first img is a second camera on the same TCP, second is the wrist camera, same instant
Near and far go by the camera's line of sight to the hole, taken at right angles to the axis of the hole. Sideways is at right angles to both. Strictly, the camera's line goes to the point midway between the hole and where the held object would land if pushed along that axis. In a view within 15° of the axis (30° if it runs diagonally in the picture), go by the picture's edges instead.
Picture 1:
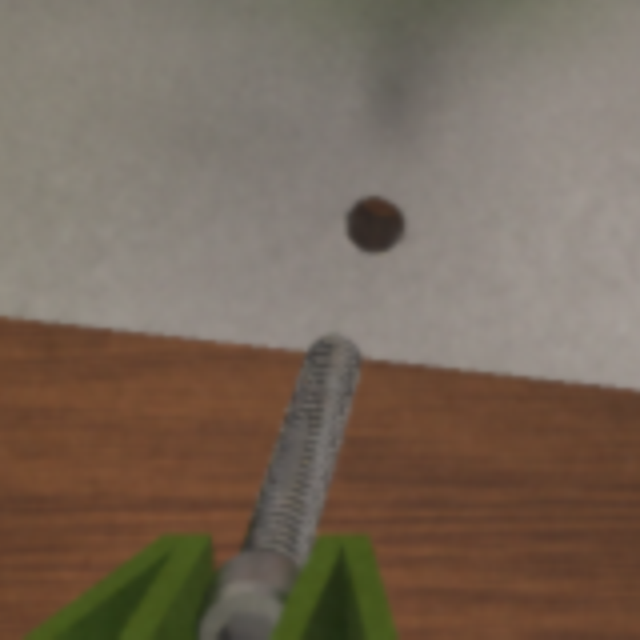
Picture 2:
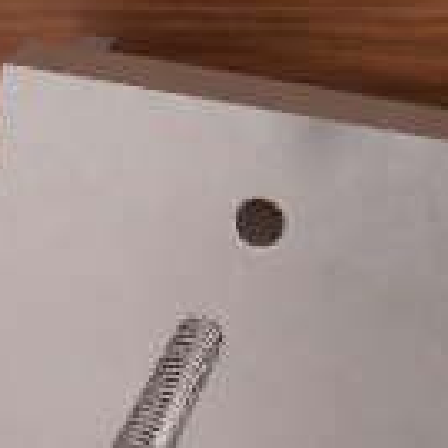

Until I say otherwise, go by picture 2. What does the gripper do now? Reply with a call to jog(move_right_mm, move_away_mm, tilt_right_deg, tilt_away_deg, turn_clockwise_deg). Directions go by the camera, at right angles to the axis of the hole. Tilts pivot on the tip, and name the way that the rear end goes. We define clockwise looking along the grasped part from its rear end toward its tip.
jog(0.0, 0.0, 0, 0, 0)
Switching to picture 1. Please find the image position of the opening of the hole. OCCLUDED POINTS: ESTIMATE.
[373, 227]
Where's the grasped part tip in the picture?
[334, 359]
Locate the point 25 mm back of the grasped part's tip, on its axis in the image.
[264, 589]
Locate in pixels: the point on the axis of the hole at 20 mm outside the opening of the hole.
[333, 362]
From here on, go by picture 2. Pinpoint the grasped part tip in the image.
[201, 335]
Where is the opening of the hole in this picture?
[259, 224]
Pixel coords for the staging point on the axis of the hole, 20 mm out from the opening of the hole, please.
[199, 338]
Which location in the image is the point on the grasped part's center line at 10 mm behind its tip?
[165, 403]
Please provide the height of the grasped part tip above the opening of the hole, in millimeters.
19.6 mm
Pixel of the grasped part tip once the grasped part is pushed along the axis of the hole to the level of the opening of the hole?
[259, 224]
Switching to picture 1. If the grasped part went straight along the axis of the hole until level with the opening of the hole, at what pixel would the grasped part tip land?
[373, 228]
